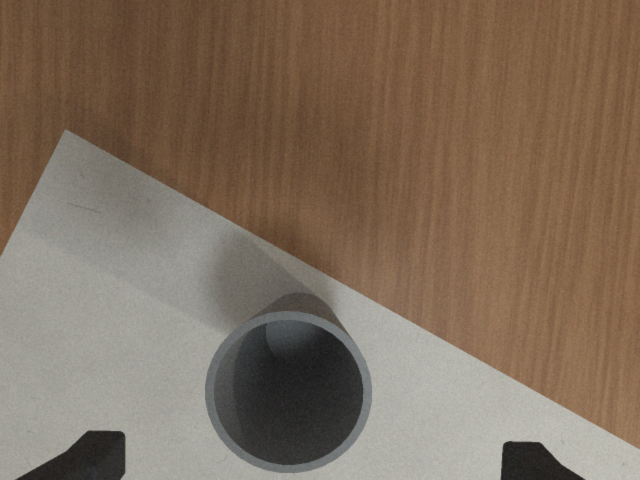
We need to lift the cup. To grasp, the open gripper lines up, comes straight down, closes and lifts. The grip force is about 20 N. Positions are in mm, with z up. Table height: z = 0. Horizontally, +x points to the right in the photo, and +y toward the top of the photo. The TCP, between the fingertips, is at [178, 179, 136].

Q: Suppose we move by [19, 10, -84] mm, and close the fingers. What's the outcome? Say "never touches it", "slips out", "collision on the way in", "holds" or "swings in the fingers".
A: collision on the way in

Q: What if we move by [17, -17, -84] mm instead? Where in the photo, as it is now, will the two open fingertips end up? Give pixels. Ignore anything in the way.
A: [248, 382] and [458, 388]
